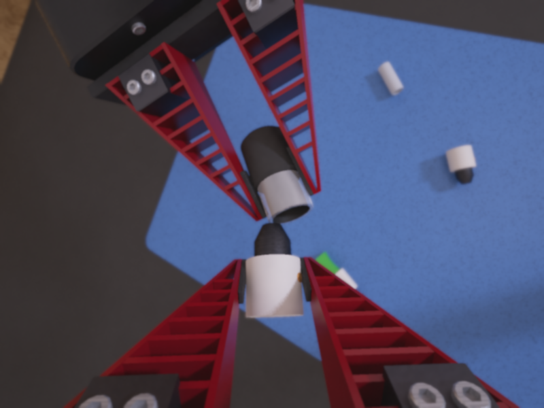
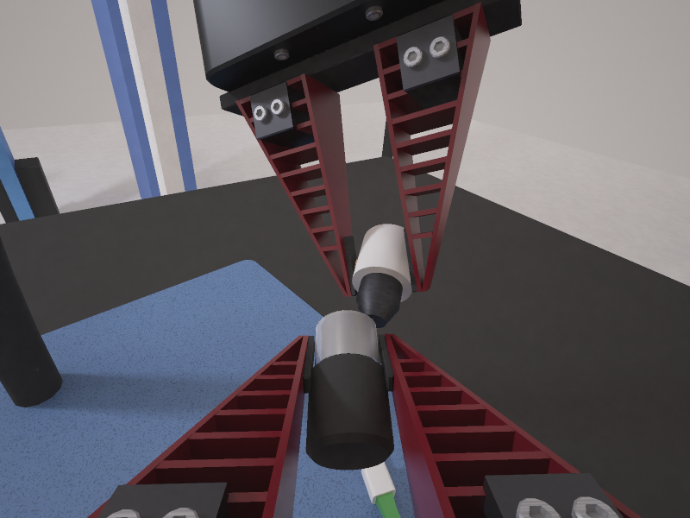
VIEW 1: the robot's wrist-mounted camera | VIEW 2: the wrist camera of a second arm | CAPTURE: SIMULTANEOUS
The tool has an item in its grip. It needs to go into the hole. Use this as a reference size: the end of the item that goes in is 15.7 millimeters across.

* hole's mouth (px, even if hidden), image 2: (346, 328)

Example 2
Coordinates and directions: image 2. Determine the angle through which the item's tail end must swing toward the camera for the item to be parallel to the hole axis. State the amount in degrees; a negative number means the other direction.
-6

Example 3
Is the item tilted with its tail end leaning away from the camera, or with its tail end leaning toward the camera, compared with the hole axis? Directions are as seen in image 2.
toward
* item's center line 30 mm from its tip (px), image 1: (274, 297)
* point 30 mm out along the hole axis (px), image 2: (344, 267)
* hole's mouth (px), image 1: (291, 214)
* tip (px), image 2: (373, 321)
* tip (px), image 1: (271, 225)
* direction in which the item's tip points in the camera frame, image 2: [-0.24, 0.75, -0.62]
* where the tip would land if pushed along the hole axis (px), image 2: (374, 324)
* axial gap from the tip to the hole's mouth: 1.4 mm

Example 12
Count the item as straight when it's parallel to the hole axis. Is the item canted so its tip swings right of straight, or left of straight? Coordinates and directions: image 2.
Left

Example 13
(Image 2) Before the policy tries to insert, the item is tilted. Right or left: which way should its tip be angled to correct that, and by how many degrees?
Right, 15 degrees
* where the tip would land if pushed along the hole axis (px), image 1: (270, 222)

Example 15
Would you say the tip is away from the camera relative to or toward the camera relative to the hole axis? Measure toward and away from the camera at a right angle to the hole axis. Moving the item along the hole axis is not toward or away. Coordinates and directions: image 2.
toward

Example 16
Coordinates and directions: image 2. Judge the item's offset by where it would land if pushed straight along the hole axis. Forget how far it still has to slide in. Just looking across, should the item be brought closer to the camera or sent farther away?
farther away
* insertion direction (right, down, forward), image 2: [0.02, 0.69, -0.73]
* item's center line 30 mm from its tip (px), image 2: (388, 256)

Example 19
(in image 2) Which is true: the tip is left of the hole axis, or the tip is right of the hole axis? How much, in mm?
right, 9.6 mm

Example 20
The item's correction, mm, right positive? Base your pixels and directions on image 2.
-9.6 mm
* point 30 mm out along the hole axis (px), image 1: (316, 281)

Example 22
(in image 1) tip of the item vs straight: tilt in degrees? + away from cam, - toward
+3°

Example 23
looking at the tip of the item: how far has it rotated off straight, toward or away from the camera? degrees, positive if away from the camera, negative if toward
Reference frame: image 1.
+3°
